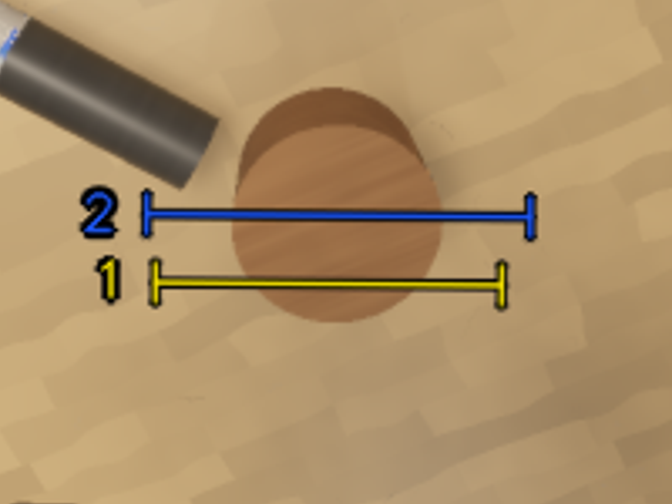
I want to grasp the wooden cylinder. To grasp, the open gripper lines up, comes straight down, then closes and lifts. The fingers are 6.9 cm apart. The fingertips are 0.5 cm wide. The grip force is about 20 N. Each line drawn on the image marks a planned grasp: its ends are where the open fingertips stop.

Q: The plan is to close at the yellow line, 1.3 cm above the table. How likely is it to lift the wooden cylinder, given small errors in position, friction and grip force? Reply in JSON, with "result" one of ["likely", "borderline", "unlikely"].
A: {"result": "unlikely"}
